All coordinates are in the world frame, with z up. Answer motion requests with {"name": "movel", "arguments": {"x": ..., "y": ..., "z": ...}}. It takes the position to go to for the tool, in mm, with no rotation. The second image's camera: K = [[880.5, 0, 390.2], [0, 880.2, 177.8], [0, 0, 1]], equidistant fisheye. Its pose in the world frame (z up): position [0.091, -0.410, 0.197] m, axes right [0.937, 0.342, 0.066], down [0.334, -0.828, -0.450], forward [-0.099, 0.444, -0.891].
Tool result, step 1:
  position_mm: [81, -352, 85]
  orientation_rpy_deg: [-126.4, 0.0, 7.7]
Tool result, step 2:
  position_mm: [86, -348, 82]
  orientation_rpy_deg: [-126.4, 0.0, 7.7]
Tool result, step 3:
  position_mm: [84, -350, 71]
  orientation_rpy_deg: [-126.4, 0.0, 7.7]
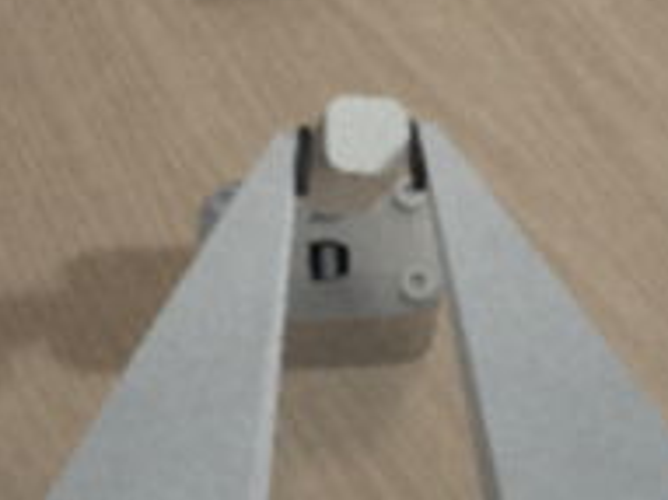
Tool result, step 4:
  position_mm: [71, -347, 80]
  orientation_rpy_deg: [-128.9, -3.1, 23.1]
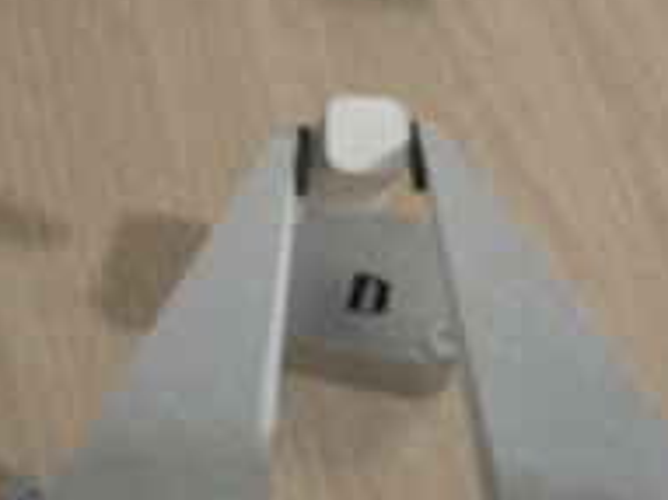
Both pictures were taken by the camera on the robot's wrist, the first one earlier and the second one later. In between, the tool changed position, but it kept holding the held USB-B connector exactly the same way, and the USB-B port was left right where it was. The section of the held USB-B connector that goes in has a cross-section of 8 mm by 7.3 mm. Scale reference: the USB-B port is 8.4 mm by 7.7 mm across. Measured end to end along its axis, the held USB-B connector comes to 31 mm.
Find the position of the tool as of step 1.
[81, -352, 85]
